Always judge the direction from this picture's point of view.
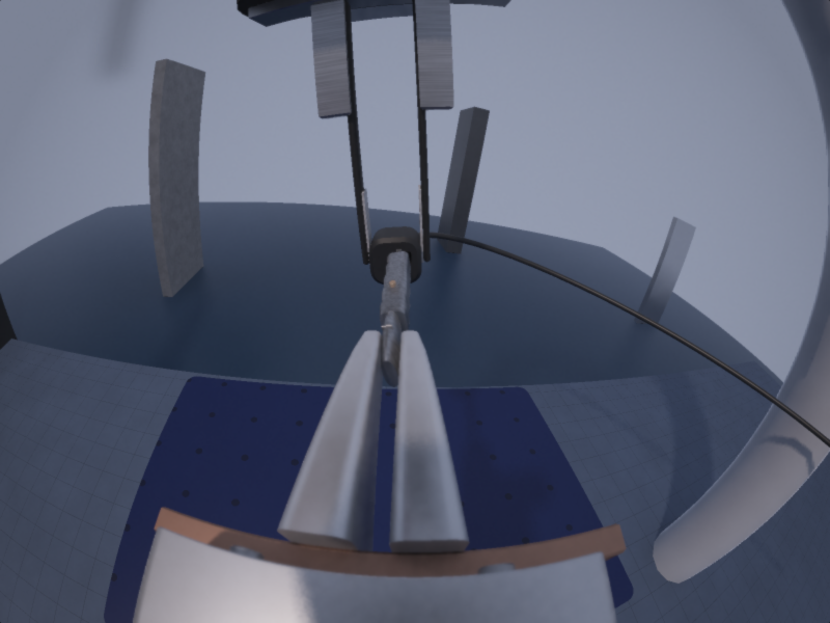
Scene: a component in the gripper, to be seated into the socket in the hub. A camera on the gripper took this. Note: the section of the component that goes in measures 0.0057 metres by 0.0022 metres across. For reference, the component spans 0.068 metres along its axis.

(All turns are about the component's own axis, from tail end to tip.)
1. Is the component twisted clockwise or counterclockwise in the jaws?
counterclockwise
